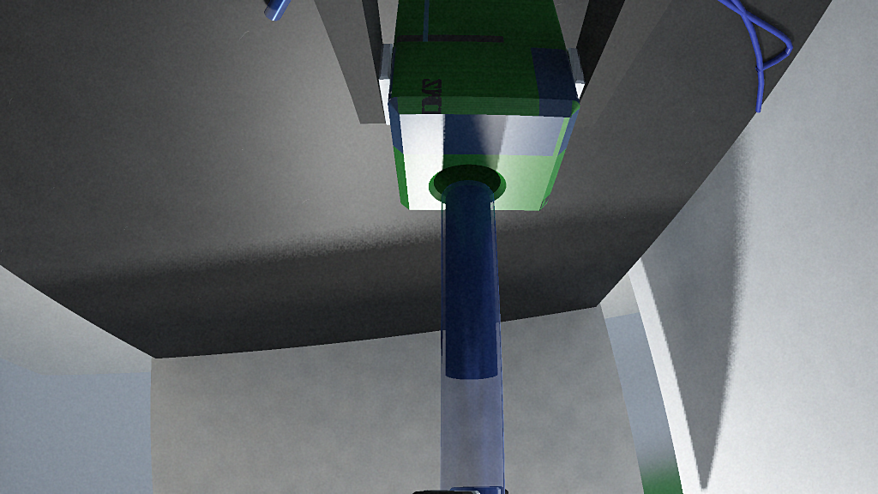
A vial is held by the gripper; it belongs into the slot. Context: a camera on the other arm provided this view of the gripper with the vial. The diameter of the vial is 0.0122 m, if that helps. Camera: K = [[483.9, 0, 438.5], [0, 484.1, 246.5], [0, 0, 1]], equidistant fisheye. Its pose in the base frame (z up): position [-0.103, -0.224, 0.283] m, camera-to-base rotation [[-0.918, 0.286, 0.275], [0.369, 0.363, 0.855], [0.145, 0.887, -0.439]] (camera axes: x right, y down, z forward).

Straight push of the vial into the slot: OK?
Yes. It's lined up and straight, so guide it straight in.
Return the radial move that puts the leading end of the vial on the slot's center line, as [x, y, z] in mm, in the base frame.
[0.0, 0.0, 0.0]
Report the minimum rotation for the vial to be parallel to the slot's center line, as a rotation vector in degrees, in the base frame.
[0, 0, 0]
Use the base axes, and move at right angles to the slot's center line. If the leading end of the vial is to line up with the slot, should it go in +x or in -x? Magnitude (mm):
0.0 mm
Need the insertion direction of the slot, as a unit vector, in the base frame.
[-0.14, 0.05, -0.99]
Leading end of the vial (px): (467, 193)
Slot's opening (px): (467, 187)
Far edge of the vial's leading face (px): (467, 205)
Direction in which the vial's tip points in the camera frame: [0.00, -0.90, 0.44]
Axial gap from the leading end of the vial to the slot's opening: 1.7 mm
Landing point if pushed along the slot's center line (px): (467, 187)
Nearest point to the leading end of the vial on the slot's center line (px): (467, 193)
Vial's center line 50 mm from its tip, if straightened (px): (472, 414)
